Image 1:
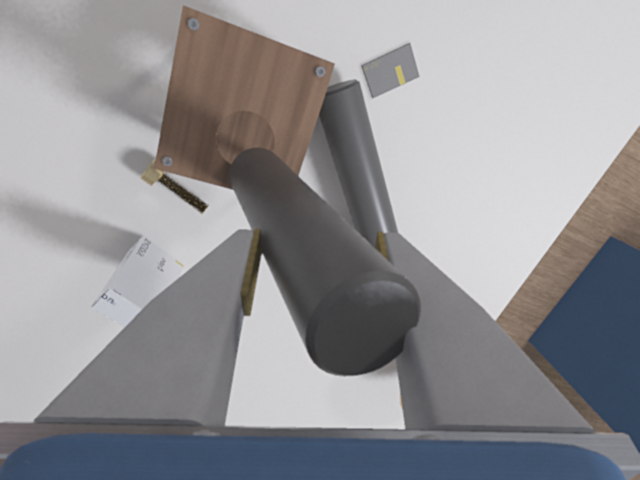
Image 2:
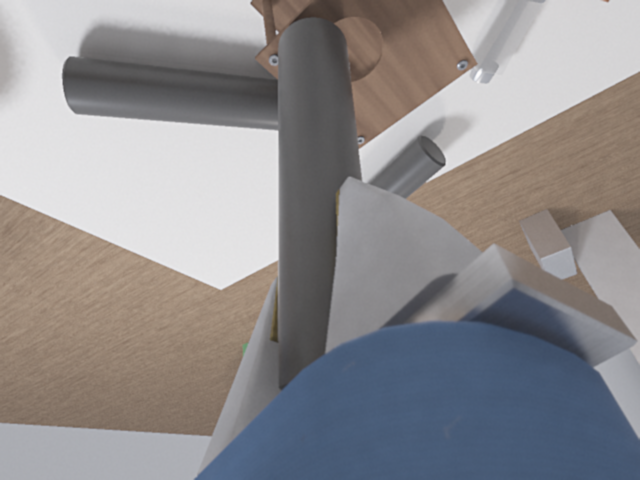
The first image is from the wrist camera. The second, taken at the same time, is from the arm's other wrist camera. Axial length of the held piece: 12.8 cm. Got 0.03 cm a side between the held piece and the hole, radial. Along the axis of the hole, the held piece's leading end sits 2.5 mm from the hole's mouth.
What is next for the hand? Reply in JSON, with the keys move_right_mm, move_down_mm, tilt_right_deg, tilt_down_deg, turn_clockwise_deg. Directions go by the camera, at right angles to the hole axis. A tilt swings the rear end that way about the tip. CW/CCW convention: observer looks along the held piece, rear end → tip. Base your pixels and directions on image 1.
{"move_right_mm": -4.3, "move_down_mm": -16.0, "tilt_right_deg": -11, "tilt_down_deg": 0, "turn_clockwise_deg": 0}
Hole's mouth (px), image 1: x=245, y=140
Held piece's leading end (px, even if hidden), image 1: x=256, y=174
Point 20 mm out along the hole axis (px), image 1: x=243, y=149
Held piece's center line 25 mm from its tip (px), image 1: x=267, y=189
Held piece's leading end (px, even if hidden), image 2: x=312, y=47
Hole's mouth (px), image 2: x=350, y=52
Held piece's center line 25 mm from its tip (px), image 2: x=315, y=94
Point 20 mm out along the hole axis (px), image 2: x=360, y=79
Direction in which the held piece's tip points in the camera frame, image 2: [-0.05, -0.90, 0.44]
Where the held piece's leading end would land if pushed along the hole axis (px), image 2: x=311, y=44
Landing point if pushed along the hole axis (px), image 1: x=256, y=173
